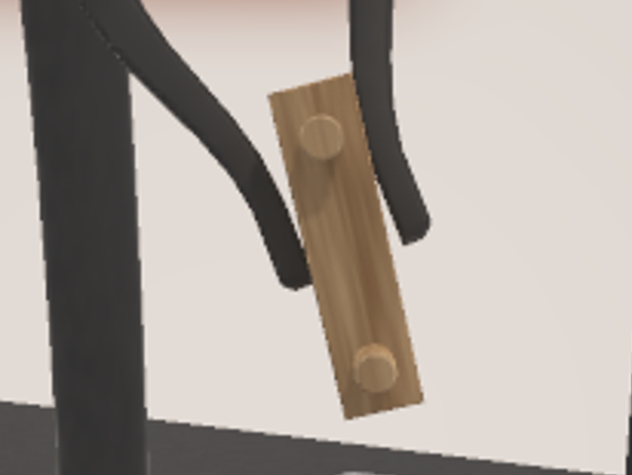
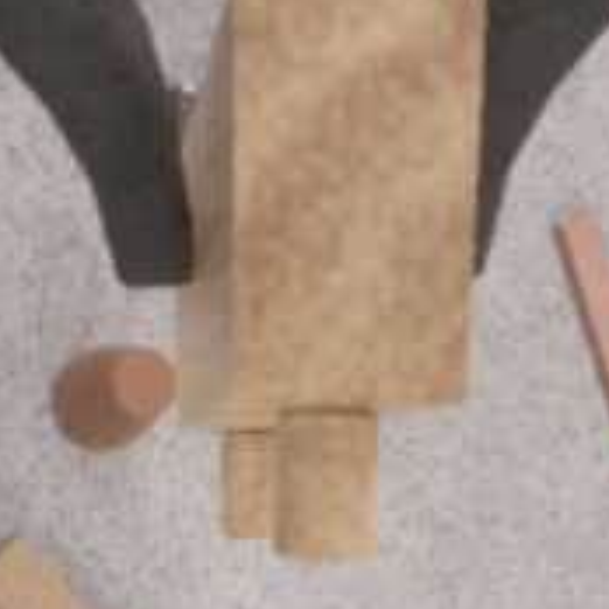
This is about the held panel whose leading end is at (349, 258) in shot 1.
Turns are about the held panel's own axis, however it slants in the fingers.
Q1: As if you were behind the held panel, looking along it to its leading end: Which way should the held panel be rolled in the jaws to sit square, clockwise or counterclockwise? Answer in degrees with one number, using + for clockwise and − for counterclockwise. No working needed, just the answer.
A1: 8

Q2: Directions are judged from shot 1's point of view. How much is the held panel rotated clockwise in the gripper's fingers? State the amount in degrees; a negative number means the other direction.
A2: 8
